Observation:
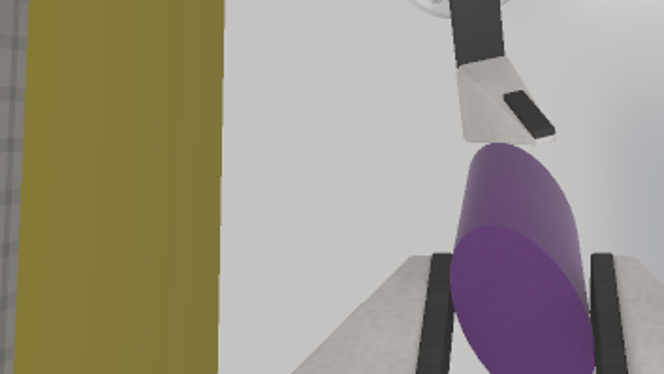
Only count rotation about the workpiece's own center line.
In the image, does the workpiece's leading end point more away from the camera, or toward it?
away
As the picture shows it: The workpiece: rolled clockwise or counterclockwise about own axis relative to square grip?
counterclockwise
